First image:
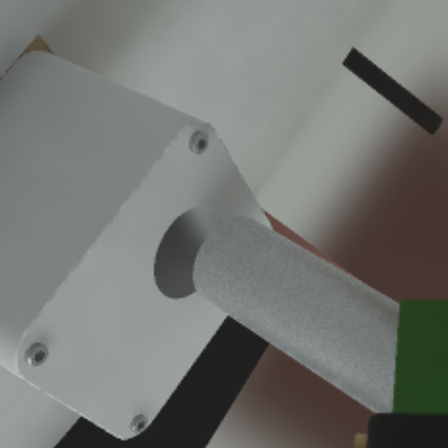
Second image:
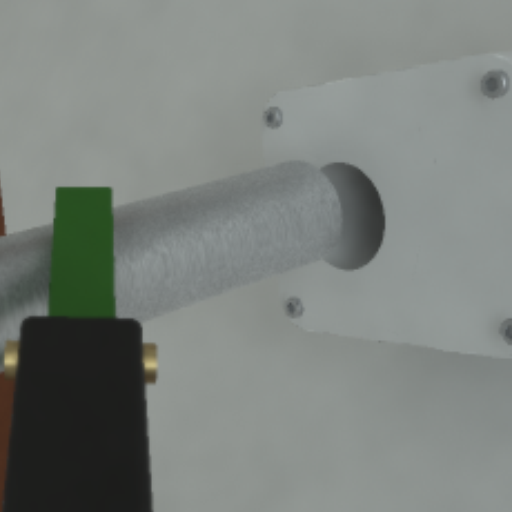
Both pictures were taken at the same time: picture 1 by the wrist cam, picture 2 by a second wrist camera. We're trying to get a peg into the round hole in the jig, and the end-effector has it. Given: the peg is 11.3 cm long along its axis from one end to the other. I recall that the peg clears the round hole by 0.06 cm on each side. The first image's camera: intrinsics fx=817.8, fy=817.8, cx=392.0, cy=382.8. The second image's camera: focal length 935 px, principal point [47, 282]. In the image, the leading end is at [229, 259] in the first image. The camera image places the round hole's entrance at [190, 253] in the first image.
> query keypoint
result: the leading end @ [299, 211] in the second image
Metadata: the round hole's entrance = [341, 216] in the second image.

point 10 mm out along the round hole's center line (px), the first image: [223, 270]
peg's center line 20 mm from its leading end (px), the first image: [291, 298]
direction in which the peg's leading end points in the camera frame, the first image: [-0.77, -0.49, 0.41]
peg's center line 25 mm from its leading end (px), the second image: [212, 238]
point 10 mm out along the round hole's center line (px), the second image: [306, 224]
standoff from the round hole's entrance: 8.1 mm
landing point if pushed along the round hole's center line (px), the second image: [328, 206]
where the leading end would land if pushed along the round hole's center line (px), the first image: [203, 246]
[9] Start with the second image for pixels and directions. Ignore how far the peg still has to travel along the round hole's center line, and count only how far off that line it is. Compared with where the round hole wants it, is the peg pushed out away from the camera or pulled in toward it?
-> Pushed out
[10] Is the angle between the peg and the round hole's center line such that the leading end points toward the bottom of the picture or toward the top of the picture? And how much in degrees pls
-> up, 4 degrees
